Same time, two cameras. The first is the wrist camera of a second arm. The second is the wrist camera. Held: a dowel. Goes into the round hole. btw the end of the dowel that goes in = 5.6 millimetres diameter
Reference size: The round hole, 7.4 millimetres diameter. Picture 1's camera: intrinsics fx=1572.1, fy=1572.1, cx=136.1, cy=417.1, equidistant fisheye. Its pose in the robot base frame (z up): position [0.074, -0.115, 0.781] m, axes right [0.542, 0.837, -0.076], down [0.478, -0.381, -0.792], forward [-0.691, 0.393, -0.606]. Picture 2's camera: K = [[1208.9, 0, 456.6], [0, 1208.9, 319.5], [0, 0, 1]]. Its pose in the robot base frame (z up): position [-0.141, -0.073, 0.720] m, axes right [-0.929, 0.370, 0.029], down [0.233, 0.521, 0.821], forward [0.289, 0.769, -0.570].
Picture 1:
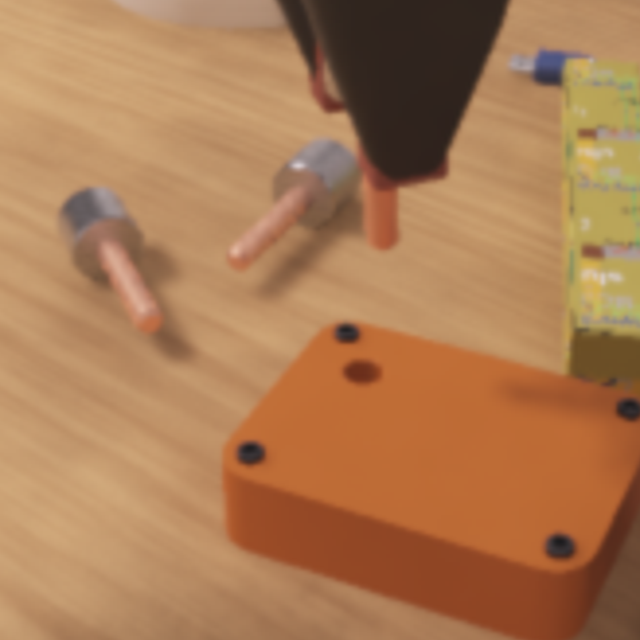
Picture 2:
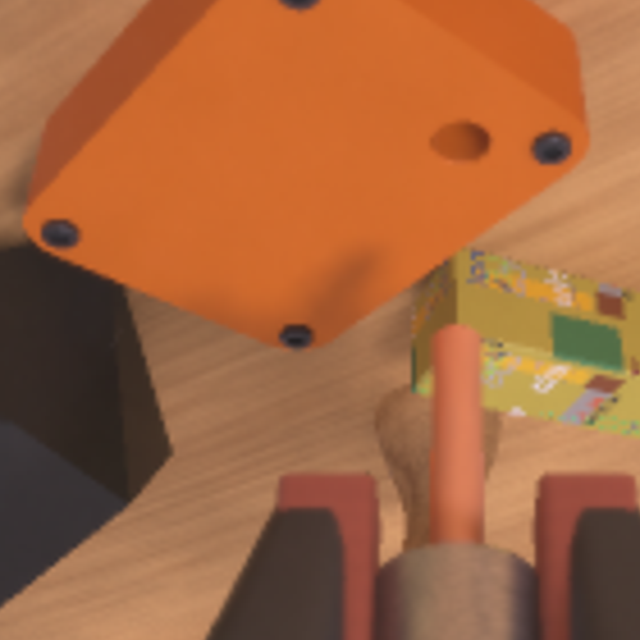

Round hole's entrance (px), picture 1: [363, 371]
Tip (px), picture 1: [383, 244]
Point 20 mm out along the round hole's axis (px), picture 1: [363, 277]
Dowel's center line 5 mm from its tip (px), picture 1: [382, 220]
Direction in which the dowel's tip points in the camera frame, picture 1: [0.12, 0.76, 0.63]
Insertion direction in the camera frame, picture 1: [0.08, 0.79, 0.61]
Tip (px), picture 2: [457, 333]
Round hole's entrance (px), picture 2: [461, 143]
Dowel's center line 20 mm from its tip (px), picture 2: [457, 484]
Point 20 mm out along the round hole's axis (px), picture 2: [466, 270]
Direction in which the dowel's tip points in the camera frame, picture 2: [0.00, -0.79, 0.61]
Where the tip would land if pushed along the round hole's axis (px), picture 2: [451, 160]
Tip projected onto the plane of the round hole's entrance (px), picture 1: [380, 372]
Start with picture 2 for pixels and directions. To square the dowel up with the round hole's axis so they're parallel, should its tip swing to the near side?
Yes
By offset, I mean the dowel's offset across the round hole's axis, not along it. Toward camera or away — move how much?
2.9 mm toward the camera.
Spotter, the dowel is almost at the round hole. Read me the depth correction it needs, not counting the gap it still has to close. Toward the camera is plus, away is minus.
+2.9 mm
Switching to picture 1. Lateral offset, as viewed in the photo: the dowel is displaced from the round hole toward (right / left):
Right
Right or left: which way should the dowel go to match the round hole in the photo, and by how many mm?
Left, 3.2 mm
